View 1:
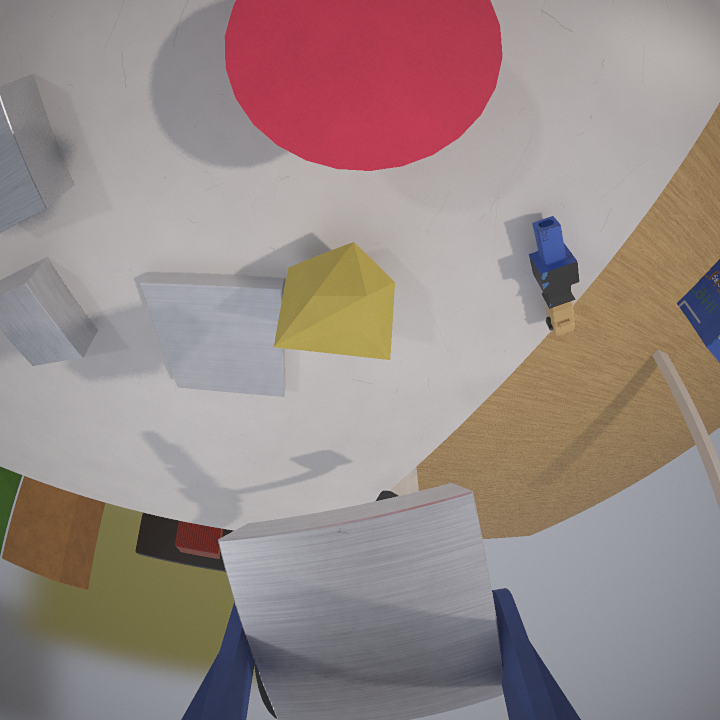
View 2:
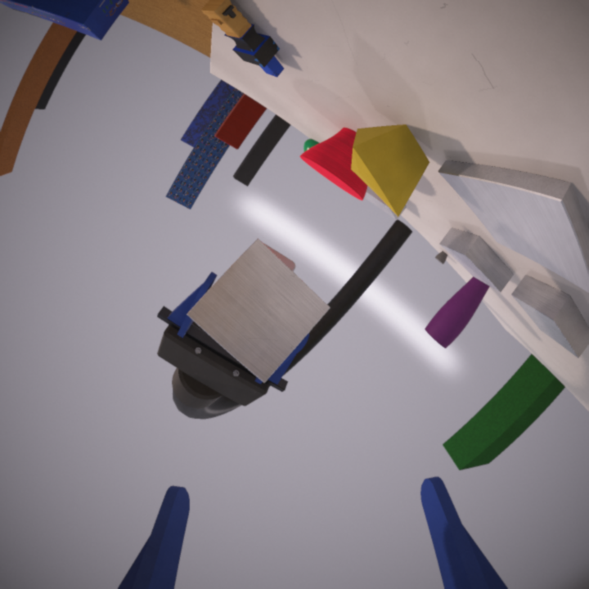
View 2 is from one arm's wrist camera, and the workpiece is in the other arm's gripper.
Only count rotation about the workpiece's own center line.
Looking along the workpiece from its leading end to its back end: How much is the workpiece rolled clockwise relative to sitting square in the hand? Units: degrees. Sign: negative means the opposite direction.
10

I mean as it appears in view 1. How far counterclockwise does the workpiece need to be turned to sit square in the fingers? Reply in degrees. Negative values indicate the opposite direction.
-10
